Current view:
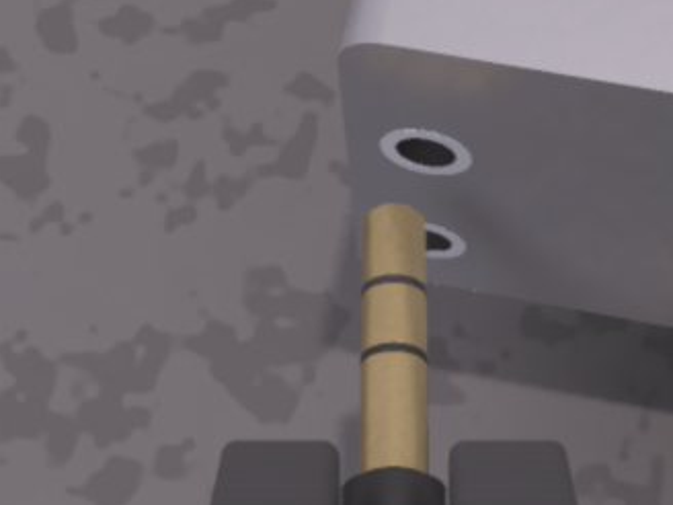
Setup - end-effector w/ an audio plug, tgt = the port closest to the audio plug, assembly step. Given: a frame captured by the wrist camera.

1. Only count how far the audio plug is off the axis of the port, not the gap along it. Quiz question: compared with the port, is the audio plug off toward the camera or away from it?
Toward it
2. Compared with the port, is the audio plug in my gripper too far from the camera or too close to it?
It's too close to the camera.
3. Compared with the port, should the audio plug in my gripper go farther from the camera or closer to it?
It should go farther from the camera.
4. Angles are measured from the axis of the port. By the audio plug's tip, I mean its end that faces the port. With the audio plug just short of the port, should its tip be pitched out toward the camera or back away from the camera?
Out toward the camera
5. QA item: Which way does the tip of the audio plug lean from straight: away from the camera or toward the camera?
The tip leans 11.5° away from the camera.
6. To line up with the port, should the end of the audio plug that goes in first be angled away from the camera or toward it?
toward
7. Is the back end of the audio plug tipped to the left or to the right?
right
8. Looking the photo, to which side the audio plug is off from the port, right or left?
Left
